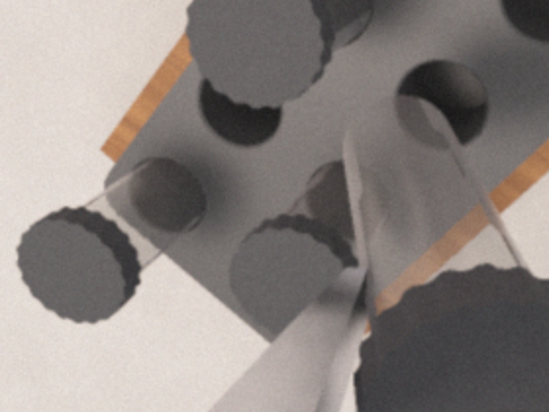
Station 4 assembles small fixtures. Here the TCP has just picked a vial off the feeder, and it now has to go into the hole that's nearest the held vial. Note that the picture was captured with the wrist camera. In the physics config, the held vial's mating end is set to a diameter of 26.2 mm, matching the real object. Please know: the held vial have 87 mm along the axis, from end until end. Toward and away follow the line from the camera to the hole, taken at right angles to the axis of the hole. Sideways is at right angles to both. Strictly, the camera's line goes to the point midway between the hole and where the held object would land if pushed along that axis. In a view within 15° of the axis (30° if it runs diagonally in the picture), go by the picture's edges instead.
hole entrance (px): [441, 106]
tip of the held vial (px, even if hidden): [397, 146]
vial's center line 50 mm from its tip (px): [435, 256]
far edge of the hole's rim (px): [419, 142]
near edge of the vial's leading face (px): [420, 103]
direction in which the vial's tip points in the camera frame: [-0.17, -0.36, 0.92]
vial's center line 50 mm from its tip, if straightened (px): [329, 252]
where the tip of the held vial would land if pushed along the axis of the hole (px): [430, 95]

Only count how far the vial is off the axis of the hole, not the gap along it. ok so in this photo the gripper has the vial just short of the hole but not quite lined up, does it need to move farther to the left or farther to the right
farther to the right

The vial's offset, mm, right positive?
-4 mm

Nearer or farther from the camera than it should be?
nearer

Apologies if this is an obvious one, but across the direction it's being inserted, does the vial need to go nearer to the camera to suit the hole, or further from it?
further

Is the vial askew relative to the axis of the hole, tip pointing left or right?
left

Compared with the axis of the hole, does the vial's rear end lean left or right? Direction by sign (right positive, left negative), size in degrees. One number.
18.7
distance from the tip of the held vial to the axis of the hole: 4 mm
